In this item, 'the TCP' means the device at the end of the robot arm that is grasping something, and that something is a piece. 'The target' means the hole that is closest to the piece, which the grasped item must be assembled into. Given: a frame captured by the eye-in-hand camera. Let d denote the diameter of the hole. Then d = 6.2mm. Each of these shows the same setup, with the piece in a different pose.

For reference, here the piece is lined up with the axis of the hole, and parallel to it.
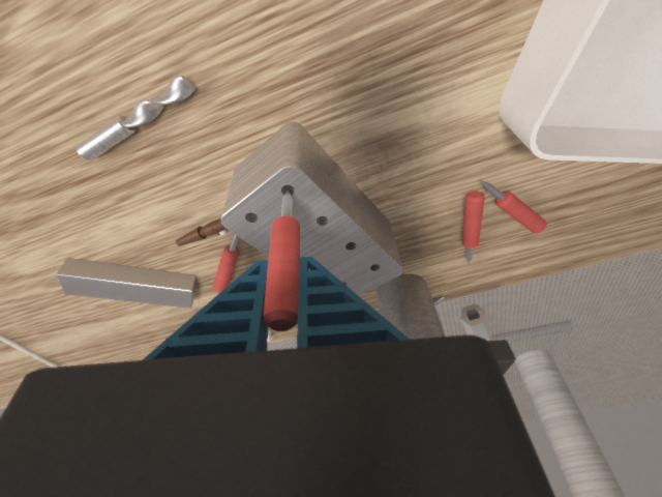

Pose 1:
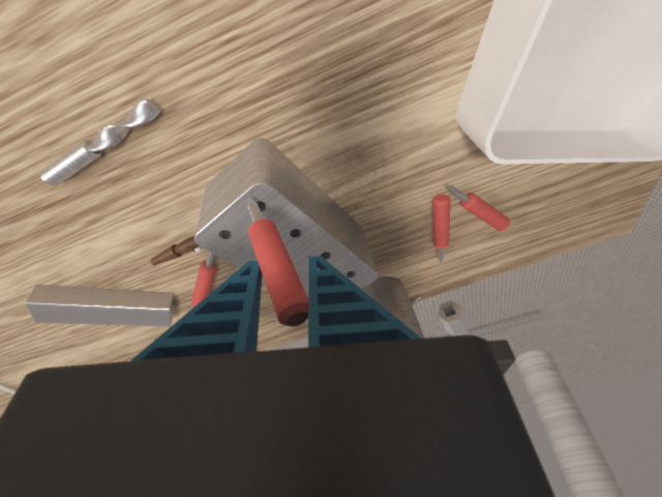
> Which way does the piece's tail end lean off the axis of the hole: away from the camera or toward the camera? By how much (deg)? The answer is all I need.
Toward, 4°
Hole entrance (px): [259, 206]
